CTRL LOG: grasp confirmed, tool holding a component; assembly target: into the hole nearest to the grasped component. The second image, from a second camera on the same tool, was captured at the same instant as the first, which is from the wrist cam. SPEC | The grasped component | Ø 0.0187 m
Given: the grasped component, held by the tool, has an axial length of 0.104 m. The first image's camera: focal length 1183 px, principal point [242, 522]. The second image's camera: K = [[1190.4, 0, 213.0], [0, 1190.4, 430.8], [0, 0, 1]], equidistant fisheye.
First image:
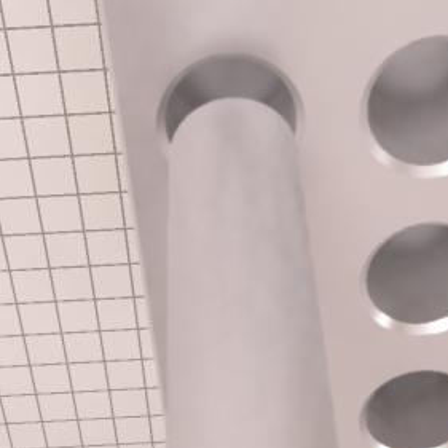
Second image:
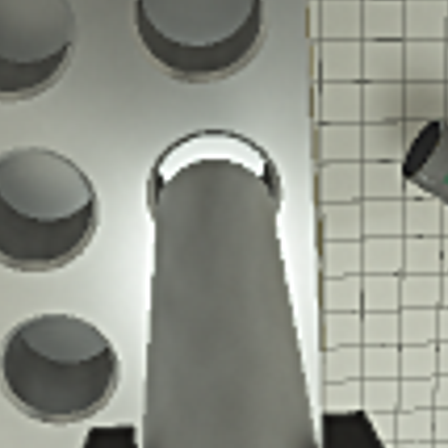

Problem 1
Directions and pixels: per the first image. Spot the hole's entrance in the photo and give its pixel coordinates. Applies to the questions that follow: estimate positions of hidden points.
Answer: [231, 126]
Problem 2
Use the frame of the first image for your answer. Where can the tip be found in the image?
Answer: [233, 151]
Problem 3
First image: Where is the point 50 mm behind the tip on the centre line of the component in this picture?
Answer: [247, 368]
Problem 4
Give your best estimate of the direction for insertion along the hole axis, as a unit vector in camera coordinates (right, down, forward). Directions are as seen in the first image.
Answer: [-0.04, -0.72, 0.69]
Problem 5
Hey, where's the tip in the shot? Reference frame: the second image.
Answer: [214, 209]
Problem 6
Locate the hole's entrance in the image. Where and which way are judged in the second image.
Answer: [214, 194]
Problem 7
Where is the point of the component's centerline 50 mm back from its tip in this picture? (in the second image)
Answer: [223, 354]
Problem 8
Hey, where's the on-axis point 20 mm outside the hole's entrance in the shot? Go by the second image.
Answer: [217, 240]
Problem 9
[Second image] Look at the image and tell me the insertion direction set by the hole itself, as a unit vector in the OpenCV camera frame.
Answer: [-0.02, -0.53, 0.85]
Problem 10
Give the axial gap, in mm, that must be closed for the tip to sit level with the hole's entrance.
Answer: 7.3 mm
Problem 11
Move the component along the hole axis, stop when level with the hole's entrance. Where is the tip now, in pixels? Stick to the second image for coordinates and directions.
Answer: [213, 193]
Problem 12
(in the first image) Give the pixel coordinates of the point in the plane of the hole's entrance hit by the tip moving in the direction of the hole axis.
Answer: [231, 127]
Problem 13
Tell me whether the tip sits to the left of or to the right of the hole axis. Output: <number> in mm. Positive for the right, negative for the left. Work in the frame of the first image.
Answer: 0.1
